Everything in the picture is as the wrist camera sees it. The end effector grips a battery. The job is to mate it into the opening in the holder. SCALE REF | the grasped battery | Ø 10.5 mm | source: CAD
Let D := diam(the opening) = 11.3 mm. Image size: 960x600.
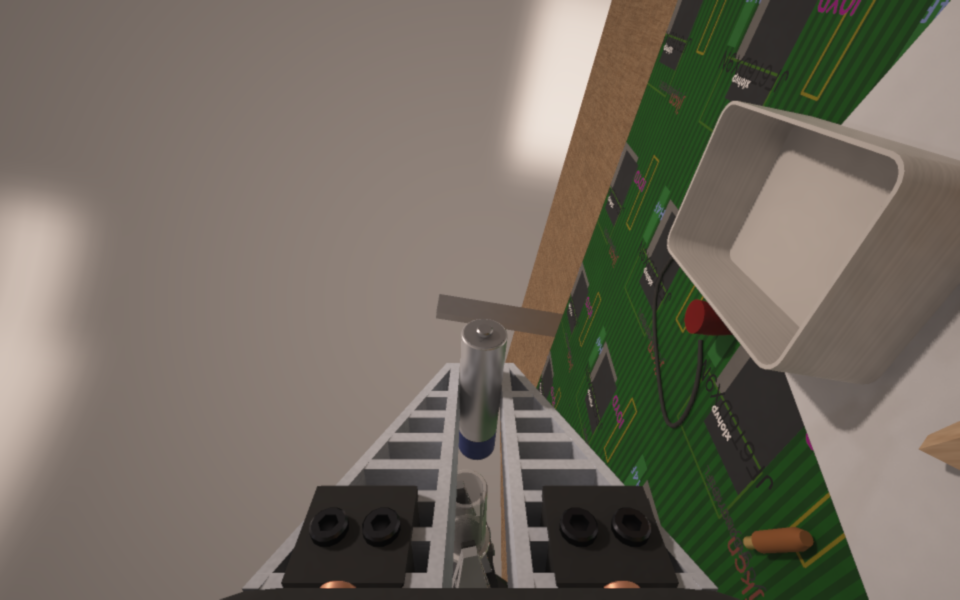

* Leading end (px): [476, 444]
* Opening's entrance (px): [465, 488]
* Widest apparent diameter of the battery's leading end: 35 px
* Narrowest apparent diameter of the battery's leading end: 30 px
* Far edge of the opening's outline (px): [466, 472]
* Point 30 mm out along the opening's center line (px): [465, 427]
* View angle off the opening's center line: 32°
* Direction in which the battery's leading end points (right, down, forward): [-0.05, 0.78, 0.63]
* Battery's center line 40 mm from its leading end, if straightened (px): [478, 337]
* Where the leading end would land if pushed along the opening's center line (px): [475, 493]
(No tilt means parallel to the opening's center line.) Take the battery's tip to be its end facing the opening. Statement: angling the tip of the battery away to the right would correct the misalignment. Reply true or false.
true
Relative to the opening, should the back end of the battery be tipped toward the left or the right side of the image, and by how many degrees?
Toward the left side, 2 degrees
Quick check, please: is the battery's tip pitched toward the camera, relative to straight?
No
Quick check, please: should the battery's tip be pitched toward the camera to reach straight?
Yes
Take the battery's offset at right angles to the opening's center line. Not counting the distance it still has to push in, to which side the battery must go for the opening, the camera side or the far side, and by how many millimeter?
To the far side, 2 mm.
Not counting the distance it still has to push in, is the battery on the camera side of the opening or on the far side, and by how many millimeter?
On the camera side, 2 mm.
